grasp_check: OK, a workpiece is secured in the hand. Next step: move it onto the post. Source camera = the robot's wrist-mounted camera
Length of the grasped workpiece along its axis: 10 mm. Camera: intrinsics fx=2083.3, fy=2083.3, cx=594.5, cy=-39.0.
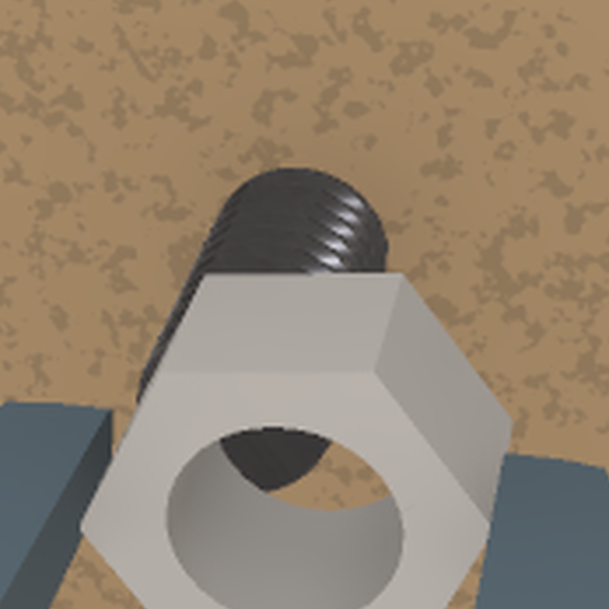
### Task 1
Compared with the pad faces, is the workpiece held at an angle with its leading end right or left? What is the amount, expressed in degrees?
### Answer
0°
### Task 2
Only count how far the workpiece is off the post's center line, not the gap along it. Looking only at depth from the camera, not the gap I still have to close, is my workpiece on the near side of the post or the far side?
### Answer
It's on the near side.
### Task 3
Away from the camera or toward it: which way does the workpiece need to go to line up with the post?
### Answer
away
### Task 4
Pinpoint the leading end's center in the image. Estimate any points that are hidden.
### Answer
[320, 418]
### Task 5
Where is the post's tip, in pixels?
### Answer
[233, 415]
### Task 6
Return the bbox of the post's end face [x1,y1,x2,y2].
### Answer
[135, 330, 331, 497]
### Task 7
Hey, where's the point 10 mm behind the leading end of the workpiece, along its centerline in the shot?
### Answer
[285, 526]
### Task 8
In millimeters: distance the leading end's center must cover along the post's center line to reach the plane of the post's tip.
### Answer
1 mm
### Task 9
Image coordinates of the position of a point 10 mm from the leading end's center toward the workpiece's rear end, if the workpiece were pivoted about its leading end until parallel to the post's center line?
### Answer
[285, 526]
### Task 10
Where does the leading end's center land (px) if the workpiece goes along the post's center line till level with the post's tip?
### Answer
[324, 407]
